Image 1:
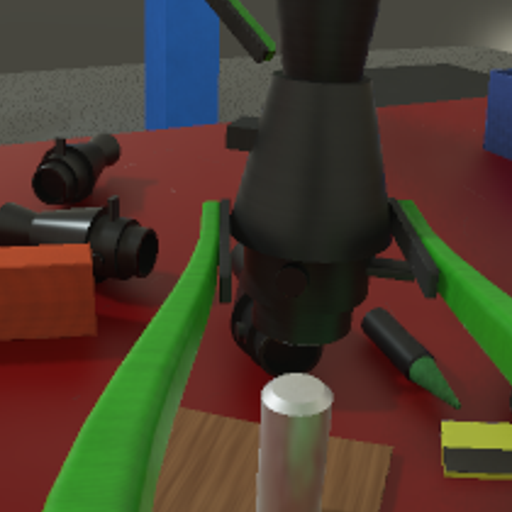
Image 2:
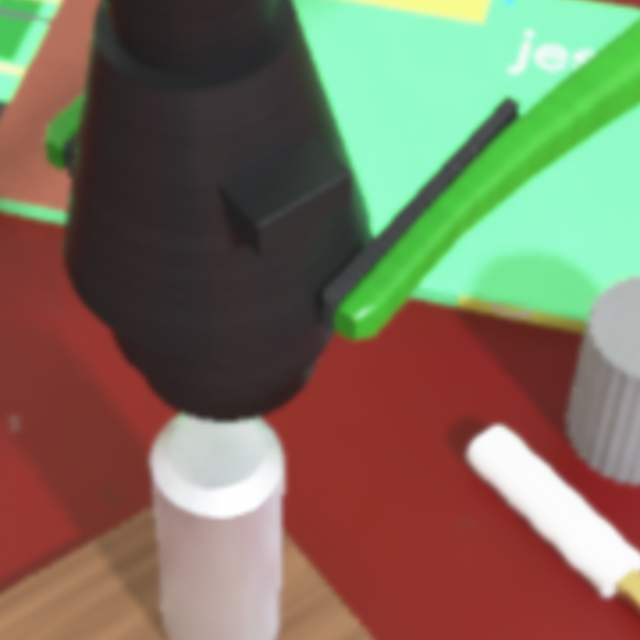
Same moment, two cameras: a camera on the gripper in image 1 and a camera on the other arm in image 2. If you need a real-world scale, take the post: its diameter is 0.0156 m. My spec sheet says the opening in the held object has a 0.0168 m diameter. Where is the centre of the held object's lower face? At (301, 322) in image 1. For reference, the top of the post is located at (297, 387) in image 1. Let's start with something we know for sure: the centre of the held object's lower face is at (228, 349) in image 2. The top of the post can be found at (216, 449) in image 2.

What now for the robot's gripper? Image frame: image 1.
Tilt the held object's tail end 2° toward the camera, pivoting on its lower end. Shift the held object 2.1 mm away from the camera. Then slide it straight on.
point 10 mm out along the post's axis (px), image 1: (300, 349)
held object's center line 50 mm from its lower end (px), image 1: (322, 77)
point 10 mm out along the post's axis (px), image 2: (215, 400)
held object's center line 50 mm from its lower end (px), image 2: (194, 20)
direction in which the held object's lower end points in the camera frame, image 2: [0.10, 0.64, 0.76]
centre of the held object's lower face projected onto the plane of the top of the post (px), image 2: (230, 440)
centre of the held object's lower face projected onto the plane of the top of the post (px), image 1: (296, 393)
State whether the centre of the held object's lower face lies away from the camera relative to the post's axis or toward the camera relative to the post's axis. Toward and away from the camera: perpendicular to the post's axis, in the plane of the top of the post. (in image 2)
away
